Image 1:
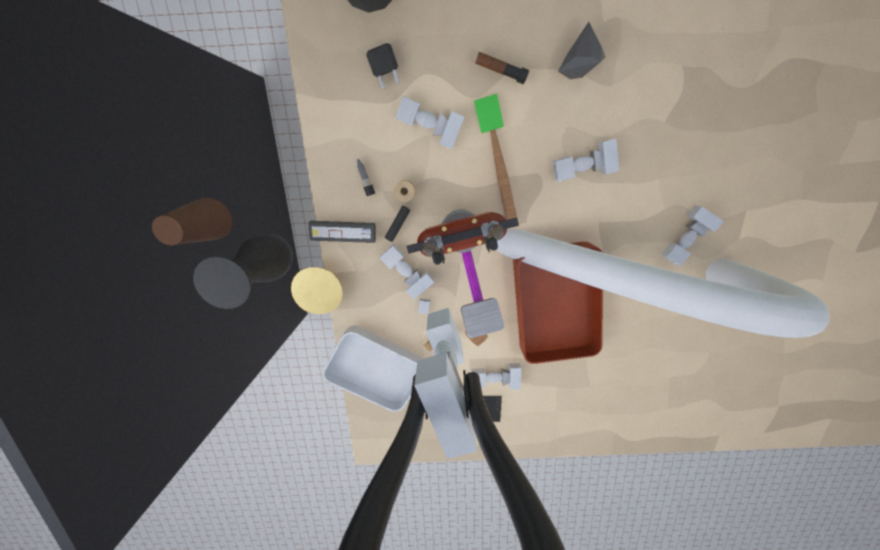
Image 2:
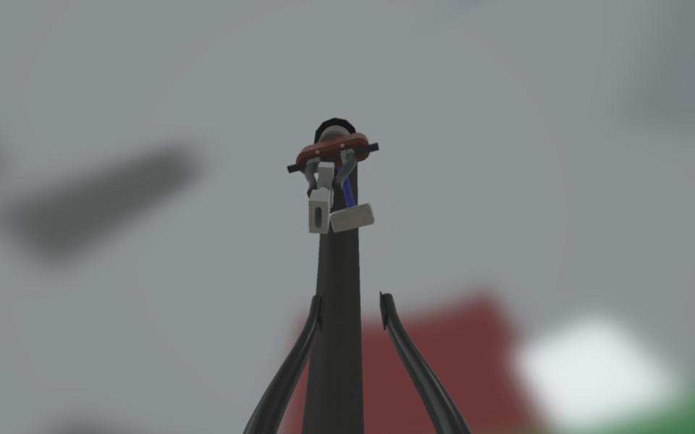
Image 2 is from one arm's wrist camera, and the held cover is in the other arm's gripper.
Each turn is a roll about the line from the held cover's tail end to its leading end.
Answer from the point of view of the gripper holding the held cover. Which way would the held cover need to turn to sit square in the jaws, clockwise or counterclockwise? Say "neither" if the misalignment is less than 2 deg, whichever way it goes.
Clockwise
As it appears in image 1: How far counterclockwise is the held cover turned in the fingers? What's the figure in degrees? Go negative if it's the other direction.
18
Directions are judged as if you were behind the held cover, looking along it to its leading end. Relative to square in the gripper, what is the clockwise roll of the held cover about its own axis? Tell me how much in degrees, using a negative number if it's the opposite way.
-18
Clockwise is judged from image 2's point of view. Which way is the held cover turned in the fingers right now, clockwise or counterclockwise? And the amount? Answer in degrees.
Clockwise, 18 deg
